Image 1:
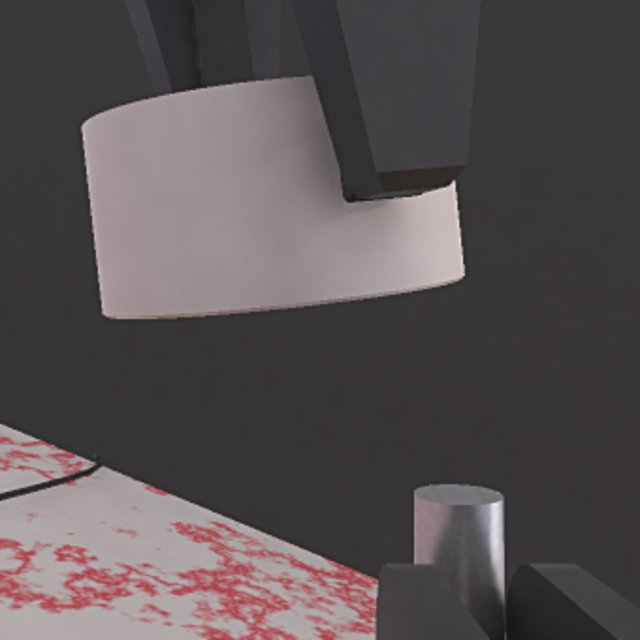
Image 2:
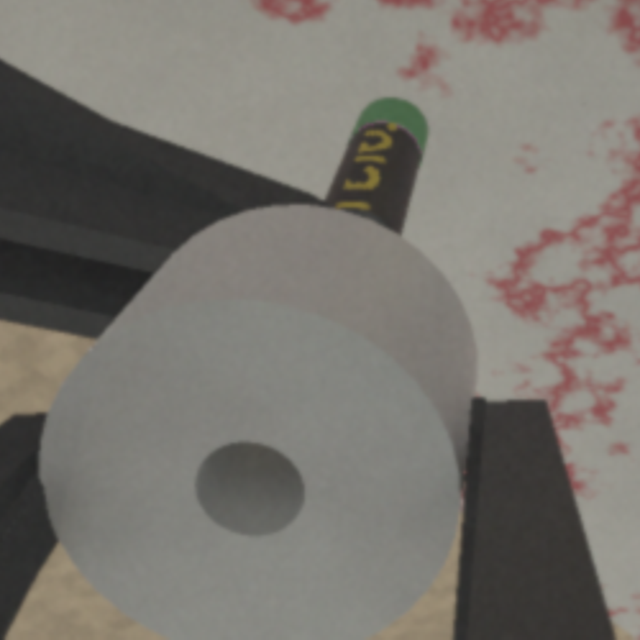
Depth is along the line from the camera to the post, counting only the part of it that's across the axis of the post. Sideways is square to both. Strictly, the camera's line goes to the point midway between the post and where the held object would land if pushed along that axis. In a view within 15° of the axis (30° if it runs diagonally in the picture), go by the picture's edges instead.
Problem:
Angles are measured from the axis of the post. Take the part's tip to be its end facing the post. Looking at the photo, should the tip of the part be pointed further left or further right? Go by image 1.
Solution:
It should be pointed further left.
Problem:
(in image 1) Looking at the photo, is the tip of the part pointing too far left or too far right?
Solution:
It's pointing too far right.
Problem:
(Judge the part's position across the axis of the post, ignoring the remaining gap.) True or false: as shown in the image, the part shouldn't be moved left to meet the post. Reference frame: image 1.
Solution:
True
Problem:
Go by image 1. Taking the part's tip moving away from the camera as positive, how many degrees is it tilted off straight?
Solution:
4°
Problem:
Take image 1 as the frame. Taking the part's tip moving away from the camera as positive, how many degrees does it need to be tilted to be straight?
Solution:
-4°
